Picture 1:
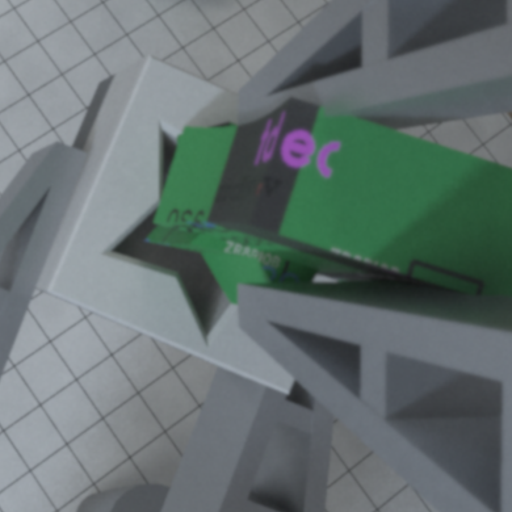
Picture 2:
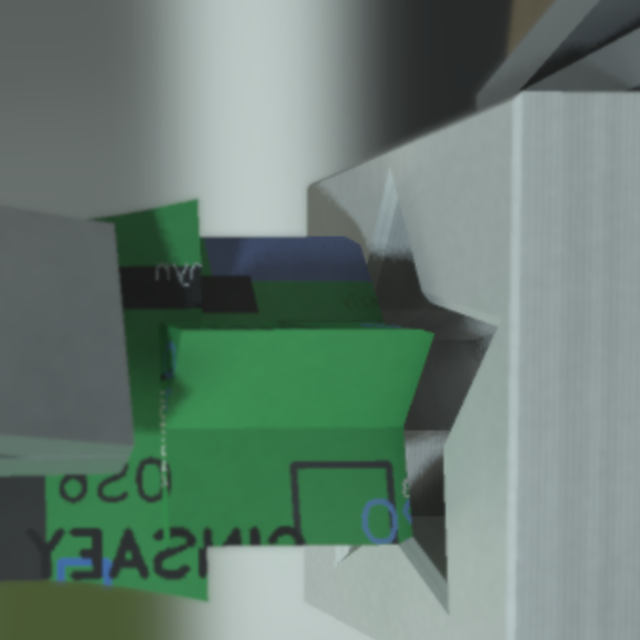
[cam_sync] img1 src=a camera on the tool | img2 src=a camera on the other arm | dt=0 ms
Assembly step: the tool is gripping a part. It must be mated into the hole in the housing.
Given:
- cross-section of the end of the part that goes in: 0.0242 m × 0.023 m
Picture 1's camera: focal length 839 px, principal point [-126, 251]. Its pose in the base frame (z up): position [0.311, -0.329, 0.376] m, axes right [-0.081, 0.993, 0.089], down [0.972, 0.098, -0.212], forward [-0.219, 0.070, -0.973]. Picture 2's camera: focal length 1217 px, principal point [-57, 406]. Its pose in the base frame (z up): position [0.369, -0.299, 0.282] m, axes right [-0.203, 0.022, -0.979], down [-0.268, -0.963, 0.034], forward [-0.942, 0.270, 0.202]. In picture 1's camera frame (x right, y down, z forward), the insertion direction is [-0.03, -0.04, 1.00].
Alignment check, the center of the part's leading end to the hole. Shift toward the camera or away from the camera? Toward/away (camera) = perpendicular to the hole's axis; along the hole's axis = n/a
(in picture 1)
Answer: Toward

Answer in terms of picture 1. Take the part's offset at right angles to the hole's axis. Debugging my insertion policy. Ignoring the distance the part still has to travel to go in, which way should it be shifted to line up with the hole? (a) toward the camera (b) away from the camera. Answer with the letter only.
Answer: a

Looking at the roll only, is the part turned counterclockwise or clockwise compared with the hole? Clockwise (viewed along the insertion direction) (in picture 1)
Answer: Counterclockwise

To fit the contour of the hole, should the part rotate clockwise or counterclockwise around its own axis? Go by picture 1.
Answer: Clockwise

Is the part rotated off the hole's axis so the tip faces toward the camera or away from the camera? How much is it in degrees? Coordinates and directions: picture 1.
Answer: 0 deg

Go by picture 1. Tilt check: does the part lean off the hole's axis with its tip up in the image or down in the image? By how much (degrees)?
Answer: 0 deg
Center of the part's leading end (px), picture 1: [227, 210]
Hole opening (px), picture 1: [220, 226]
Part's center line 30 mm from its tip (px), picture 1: [358, 208]
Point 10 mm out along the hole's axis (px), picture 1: [255, 226]
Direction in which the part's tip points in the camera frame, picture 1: [-0.02, -0.04, 1.00]
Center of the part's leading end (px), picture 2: [365, 403]
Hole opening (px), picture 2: [387, 400]
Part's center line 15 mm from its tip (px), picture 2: [169, 404]
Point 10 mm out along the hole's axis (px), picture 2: [253, 400]
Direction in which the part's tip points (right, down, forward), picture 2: [1.00, -0.01, 0.06]
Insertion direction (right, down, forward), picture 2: [1.00, 0.00, 0.05]
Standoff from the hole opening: 0.0007 m
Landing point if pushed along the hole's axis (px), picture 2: [375, 403]
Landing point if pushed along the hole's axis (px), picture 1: [225, 210]
